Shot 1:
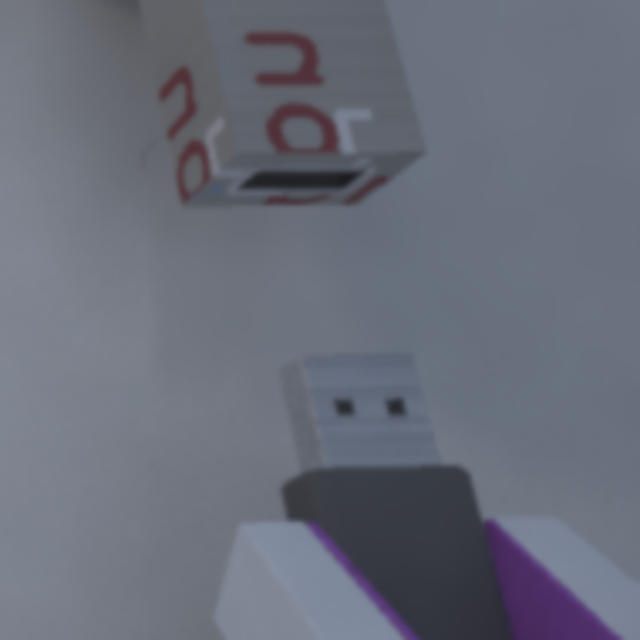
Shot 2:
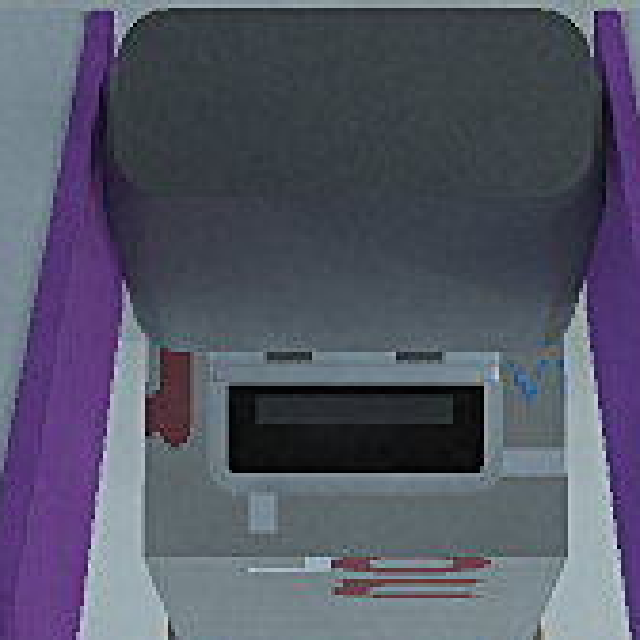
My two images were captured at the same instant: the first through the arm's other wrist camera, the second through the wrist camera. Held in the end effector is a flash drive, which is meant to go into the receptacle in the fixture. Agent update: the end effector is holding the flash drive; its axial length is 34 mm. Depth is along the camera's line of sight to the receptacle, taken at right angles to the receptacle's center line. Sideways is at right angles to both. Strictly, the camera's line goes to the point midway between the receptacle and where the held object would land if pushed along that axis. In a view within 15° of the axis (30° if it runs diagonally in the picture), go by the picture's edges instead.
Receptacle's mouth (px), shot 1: [300, 180]
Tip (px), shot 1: [344, 360]
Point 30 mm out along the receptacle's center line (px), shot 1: [366, 450]
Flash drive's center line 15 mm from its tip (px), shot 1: [379, 504]
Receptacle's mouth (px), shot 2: [355, 424]
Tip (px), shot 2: [354, 333]
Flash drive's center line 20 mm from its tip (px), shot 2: [354, 214]
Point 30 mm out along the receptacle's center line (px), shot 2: [355, 282]
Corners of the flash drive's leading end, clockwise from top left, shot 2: [212, 281], [495, 281], [497, 385], [211, 385]
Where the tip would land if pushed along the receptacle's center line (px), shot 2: [354, 424]
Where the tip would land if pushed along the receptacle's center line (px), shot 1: [300, 180]
